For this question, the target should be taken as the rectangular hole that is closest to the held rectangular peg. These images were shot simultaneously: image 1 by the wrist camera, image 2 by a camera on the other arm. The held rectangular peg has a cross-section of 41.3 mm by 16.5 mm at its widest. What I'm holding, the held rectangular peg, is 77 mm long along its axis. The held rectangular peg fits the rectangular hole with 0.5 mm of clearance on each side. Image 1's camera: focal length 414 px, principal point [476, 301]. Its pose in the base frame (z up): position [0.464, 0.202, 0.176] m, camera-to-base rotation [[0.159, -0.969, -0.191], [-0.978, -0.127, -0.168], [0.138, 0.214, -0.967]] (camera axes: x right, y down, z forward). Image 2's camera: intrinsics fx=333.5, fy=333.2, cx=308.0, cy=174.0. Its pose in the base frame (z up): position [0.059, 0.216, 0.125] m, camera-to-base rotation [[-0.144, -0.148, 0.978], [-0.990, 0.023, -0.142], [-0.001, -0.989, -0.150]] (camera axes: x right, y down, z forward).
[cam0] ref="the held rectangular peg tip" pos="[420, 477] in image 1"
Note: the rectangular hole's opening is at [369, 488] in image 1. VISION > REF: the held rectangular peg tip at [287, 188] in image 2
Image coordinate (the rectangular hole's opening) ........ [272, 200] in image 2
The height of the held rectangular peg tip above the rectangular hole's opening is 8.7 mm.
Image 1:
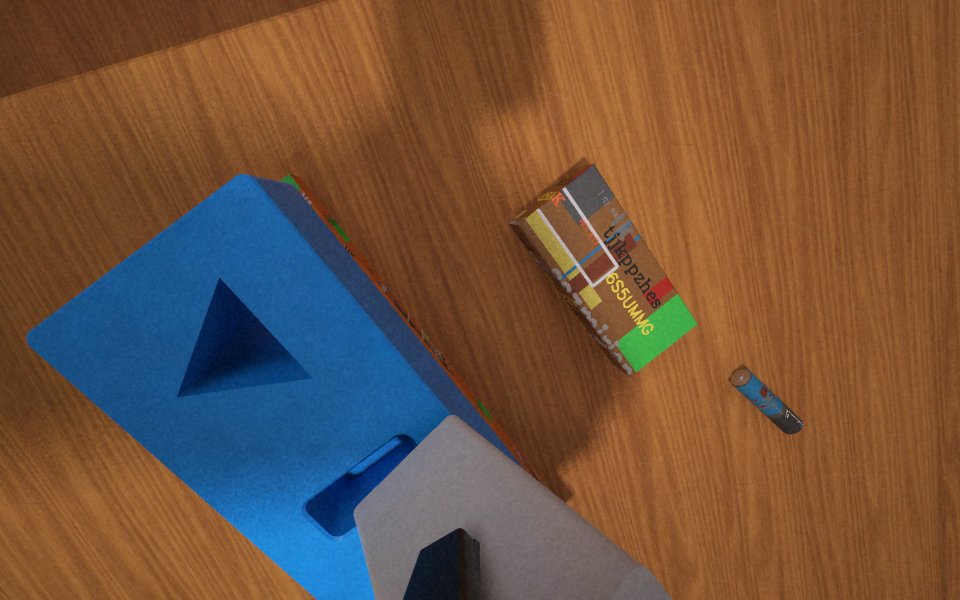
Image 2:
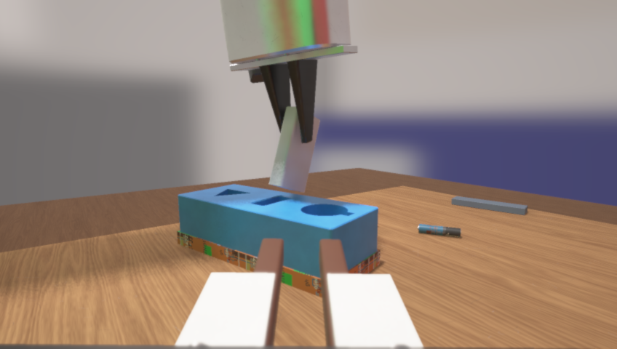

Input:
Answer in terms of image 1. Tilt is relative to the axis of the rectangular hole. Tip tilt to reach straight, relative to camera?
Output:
11° toward the camera.

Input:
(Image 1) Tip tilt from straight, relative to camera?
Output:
11° away from the camera.

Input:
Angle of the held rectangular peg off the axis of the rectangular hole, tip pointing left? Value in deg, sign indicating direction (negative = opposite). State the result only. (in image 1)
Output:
15

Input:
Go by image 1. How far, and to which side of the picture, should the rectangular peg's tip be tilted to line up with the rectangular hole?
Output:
15° to the right

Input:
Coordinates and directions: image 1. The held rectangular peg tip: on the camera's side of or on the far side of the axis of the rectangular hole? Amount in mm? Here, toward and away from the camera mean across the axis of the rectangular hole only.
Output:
10.4 mm to the camera's side

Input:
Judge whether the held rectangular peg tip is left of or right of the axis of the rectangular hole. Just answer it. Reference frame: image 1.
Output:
right

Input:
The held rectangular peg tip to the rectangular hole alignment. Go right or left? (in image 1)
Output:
left

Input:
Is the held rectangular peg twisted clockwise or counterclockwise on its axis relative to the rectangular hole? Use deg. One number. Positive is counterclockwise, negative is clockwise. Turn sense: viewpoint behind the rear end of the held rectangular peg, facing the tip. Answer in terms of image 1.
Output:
1
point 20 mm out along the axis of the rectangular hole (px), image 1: [361, 534]
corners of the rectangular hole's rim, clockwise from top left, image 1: [299, 508], [404, 432], [437, 468], [335, 542]
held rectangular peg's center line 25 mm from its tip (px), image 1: [447, 519]
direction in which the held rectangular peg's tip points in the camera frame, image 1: [-0.40, -0.04, 0.91]
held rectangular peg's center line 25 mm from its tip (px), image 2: [292, 164]
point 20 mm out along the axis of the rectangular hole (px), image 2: [272, 179]
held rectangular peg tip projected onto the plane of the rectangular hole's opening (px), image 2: [287, 197]
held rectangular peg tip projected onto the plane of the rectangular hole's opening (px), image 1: [420, 460]

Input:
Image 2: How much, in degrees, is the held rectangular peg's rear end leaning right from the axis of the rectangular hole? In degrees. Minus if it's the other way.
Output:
14

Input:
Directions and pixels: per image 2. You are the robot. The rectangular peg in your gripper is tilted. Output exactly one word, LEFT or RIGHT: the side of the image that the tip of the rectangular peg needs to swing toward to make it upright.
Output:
RIGHT
